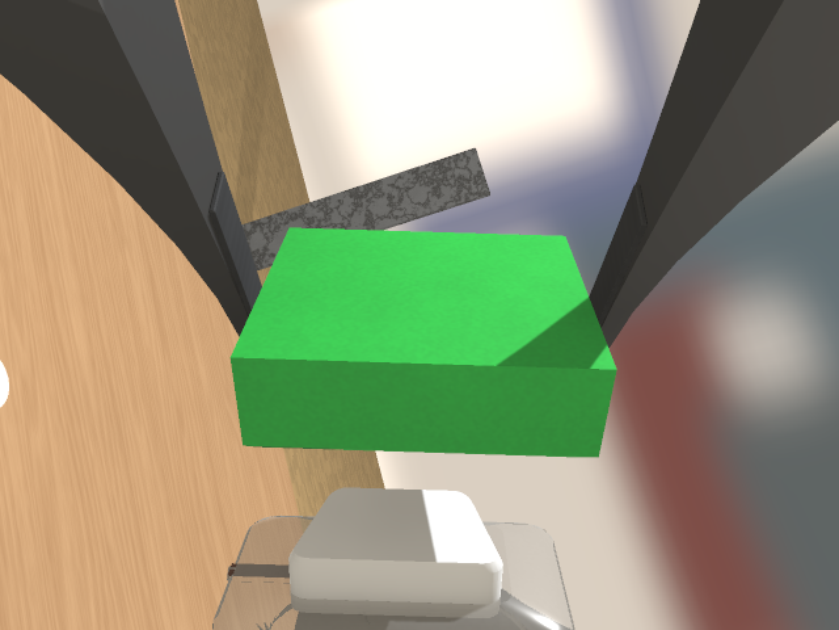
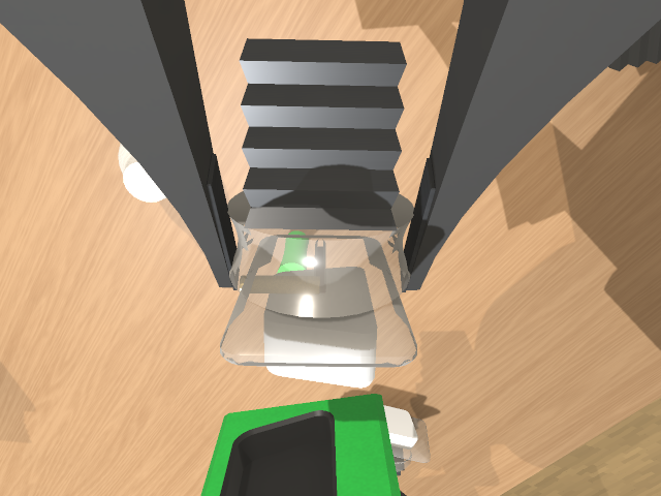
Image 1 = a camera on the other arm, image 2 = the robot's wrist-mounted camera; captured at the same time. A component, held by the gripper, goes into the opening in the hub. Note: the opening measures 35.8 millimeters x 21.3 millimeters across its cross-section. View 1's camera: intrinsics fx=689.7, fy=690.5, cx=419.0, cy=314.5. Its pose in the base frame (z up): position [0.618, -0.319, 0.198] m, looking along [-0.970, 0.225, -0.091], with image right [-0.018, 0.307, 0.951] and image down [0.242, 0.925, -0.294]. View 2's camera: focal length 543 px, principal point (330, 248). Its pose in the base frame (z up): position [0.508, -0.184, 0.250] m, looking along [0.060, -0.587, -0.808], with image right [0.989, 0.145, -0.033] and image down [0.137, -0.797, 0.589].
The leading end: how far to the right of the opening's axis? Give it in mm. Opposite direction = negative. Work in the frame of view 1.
-4.2
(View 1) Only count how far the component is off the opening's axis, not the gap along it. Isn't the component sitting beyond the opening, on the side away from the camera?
No
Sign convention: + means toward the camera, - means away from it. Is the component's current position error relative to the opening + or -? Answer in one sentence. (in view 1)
The error is +.
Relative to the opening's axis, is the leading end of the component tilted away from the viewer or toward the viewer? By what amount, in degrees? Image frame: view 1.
9° away
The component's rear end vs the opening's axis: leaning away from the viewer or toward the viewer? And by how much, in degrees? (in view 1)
9° toward
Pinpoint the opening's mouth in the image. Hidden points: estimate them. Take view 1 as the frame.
(427, 362)
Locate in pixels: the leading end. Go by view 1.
(398, 522)
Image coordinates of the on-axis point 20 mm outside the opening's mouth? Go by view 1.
(424, 454)
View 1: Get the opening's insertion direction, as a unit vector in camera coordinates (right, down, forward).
[0.02, -0.86, -0.51]
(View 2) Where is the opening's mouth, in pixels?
(280, 468)
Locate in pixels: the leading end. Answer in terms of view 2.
(319, 343)
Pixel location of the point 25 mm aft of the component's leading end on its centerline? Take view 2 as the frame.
(320, 221)
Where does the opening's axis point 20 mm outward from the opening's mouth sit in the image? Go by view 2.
(262, 382)
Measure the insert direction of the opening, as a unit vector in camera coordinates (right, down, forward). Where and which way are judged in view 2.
[0.14, 0.95, 0.29]
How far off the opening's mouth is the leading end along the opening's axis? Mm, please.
24.5 mm
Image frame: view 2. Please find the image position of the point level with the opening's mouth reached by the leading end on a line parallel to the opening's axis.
(336, 447)
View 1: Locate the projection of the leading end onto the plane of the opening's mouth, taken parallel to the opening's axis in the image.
(399, 406)
